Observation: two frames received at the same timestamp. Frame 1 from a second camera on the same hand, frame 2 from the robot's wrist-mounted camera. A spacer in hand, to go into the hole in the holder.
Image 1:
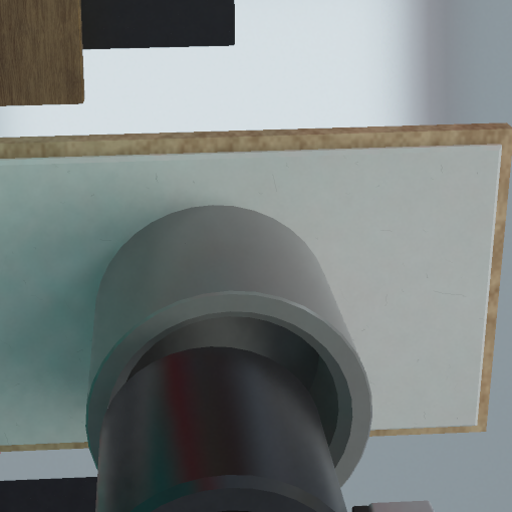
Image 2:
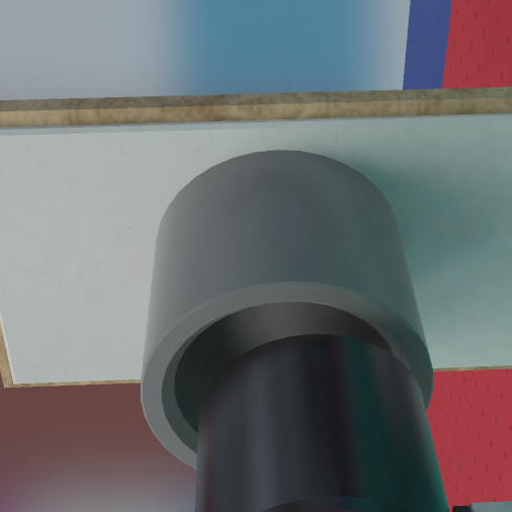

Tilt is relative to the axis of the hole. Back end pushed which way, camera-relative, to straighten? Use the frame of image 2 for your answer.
Away from the camera.

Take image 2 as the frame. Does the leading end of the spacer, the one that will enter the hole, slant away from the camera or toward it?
away

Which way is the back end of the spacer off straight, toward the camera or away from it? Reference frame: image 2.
Toward the camera, by 2°.

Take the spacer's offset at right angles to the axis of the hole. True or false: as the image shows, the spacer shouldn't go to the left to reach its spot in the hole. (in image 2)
False

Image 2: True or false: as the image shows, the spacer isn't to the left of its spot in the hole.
True

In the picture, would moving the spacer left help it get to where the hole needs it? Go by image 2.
Yes
